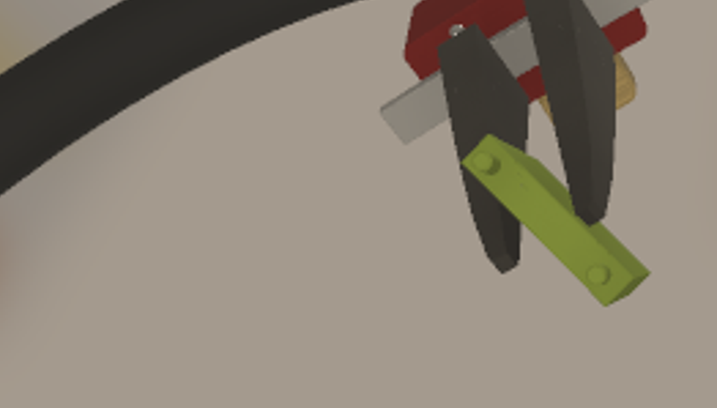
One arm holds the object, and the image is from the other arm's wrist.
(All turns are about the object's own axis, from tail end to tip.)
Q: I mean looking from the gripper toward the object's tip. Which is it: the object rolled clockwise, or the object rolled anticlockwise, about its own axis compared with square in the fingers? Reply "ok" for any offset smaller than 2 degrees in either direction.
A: clockwise

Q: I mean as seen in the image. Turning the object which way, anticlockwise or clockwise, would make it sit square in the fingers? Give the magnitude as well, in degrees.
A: 17.3 degrees clockwise

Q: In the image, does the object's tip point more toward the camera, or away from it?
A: toward

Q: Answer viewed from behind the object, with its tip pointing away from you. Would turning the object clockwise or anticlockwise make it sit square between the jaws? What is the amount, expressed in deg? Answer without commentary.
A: 17.3 degrees anticlockwise

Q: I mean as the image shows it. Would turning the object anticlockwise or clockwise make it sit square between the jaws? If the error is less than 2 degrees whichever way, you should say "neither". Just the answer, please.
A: clockwise
